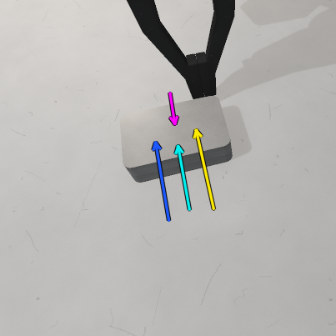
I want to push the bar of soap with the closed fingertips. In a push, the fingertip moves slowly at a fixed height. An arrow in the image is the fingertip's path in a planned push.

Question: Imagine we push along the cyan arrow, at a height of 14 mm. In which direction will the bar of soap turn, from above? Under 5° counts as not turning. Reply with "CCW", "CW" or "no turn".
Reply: no turn
